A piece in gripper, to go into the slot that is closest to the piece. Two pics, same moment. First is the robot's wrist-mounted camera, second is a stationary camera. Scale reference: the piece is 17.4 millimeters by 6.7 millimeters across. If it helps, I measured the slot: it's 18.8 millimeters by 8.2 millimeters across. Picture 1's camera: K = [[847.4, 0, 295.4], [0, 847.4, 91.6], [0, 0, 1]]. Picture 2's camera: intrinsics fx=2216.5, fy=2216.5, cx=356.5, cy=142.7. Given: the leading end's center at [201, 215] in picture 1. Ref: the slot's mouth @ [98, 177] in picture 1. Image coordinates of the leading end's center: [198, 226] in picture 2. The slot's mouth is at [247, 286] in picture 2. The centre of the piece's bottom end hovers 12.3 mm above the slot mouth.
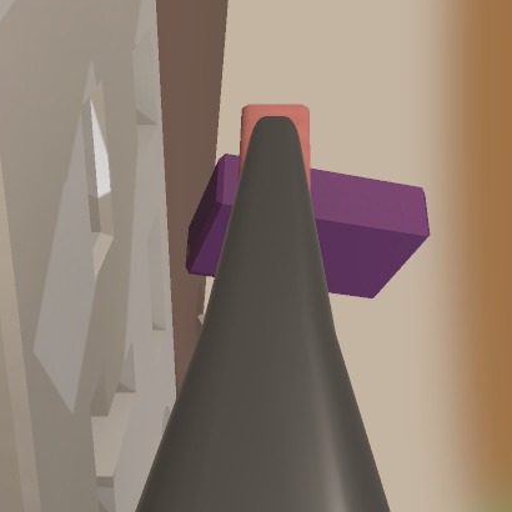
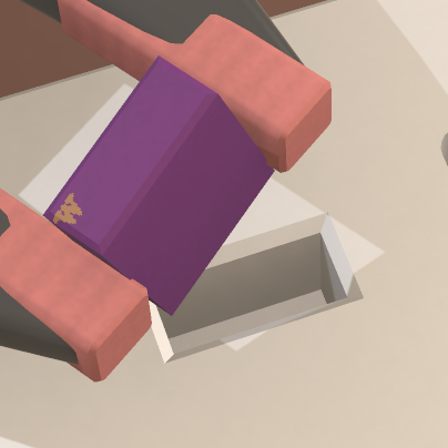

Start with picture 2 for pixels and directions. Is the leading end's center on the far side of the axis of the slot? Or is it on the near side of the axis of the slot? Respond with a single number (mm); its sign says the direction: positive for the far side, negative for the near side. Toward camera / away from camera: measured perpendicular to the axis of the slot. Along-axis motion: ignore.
1
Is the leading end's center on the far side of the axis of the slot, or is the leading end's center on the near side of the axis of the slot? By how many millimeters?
far side, 1 mm
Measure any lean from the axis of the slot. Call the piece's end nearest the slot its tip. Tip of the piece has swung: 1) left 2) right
2
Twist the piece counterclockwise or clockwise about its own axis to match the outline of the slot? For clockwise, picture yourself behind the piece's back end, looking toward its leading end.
clockwise
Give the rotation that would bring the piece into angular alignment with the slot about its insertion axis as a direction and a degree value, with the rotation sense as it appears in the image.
clockwise 33 deg
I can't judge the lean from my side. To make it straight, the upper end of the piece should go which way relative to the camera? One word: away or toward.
away
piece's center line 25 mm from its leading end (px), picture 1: [394, 245]
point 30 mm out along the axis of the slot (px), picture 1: [349, 177]
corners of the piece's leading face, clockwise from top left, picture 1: [218, 159], [216, 201], [185, 266], [188, 227]
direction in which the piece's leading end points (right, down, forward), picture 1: [-0.95, -0.19, -0.24]
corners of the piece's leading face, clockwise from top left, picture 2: [223, 145], [267, 174], [172, 309], [128, 278]
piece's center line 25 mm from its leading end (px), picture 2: [131, 155]
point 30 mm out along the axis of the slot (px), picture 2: [237, 132]
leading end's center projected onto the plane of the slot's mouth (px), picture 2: [204, 285]
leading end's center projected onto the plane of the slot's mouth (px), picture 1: [98, 215]
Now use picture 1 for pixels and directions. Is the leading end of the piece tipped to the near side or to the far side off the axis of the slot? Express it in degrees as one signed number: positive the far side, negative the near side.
-15
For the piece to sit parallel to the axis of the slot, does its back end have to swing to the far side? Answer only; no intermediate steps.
no
